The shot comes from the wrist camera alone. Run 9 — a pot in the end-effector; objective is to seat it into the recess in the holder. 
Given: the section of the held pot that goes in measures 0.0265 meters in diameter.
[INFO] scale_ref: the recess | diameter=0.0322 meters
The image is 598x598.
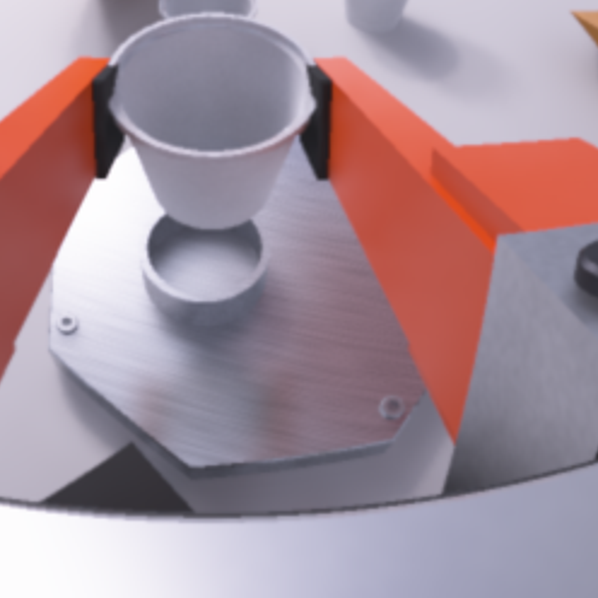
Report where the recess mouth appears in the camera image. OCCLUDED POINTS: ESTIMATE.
[204, 245]
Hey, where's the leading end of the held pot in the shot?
[212, 180]
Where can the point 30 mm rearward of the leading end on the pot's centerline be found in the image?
[212, 76]
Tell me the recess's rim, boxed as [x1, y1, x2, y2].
[146, 200, 261, 294]
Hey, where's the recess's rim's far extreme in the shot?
[204, 200]
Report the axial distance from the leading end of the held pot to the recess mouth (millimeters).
41.7 mm
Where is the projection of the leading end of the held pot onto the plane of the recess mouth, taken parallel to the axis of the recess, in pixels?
[212, 278]
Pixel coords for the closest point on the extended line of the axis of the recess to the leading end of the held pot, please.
[202, 144]
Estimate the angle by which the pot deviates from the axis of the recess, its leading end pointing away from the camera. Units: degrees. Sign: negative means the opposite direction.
0
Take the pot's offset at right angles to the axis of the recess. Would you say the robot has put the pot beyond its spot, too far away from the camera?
No
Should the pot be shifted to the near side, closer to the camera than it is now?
No
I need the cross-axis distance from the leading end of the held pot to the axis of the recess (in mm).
11.1 mm
